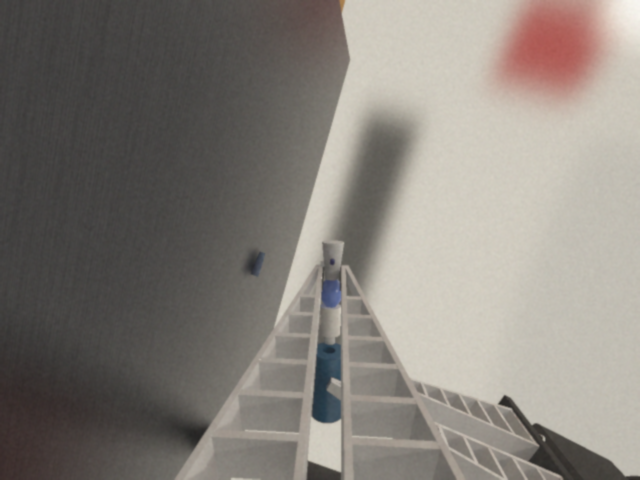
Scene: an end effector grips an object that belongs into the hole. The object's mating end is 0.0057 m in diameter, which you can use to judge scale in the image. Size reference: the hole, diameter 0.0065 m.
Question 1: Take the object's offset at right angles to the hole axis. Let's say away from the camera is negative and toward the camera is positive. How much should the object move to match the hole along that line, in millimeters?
+7 mm

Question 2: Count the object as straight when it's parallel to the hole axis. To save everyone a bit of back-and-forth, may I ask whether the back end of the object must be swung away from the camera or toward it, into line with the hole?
Toward

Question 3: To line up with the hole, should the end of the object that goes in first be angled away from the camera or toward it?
away

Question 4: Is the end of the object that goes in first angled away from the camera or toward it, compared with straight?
toward
